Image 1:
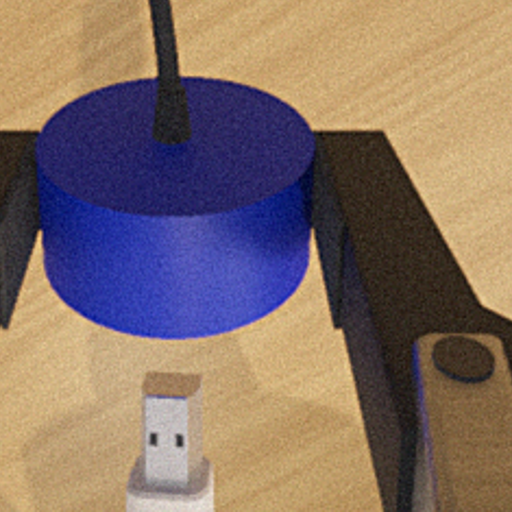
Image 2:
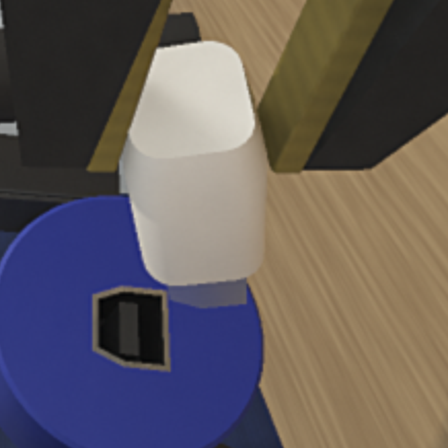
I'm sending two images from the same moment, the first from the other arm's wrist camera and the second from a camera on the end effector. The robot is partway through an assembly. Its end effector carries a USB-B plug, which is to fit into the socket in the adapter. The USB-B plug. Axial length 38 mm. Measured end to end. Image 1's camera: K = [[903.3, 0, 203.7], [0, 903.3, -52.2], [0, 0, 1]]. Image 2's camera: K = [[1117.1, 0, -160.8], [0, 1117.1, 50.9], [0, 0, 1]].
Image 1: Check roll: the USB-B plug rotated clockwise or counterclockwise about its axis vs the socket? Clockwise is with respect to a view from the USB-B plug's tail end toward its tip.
Counterclockwise

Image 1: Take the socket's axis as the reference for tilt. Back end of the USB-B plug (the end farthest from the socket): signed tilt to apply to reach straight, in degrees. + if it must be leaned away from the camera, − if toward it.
18°

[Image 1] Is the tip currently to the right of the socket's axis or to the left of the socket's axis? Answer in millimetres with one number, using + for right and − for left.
-0.6

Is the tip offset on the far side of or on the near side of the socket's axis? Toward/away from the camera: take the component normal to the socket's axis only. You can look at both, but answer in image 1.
Far side

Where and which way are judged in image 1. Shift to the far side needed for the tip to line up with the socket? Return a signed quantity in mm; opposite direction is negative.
-1.8
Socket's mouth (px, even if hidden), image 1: (173, 246)
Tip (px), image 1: (170, 383)
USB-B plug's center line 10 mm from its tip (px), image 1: (170, 457)
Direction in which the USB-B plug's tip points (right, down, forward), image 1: [0.00, -1.00, 0.01]
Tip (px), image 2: (201, 270)
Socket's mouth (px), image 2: (130, 326)
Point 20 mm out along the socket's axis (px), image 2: (175, 273)
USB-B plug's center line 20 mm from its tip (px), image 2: (194, 194)
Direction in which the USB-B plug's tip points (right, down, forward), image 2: [0.30, 0.50, 0.81]
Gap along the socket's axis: 23.3 mm
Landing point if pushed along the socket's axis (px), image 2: (145, 333)
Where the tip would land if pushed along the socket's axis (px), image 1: (168, 238)

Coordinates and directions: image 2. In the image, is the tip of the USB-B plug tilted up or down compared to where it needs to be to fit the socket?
down

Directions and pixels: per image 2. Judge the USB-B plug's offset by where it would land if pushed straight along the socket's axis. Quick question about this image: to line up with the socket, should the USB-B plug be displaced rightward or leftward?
It should be displaced leftward.

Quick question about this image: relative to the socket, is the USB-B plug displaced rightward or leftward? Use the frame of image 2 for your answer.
It's displaced rightward.

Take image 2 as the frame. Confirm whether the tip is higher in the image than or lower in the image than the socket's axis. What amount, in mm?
0.8 mm lower

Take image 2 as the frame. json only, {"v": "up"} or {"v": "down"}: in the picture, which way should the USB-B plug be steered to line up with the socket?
{"v": "up"}
